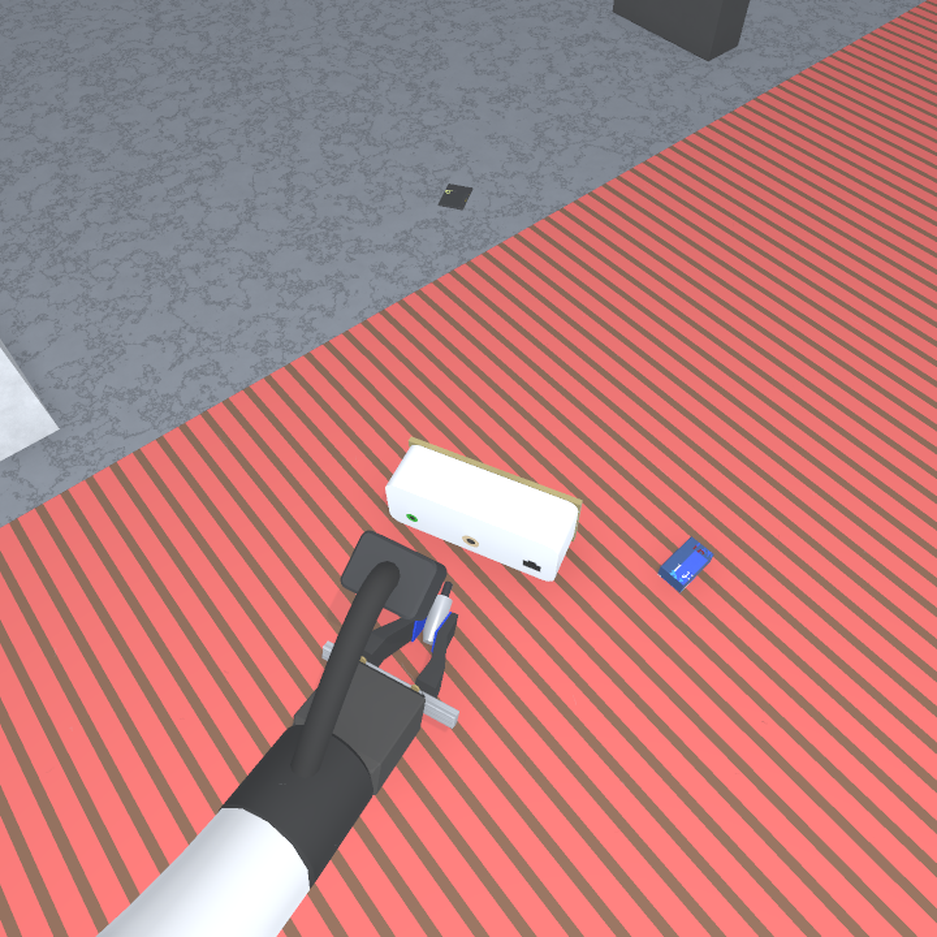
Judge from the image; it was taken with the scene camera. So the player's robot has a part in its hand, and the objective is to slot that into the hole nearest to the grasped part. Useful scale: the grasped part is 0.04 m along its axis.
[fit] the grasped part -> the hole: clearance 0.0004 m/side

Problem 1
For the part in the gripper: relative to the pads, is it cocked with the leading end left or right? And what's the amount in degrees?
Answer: 10.9° left
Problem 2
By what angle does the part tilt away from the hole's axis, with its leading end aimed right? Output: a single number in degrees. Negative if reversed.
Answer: -8.4
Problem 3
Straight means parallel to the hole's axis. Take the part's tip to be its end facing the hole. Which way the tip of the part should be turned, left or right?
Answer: It should be turned to the right.
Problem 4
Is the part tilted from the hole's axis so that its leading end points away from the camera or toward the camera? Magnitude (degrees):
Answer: 2.2° toward
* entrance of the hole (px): [470, 541]
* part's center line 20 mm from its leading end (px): [439, 611]
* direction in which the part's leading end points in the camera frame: [0.30, -0.82, 0.48]
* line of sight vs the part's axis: 70.0°
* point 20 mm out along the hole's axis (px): [457, 566]
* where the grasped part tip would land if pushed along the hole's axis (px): [471, 539]
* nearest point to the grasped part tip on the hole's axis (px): [448, 584]
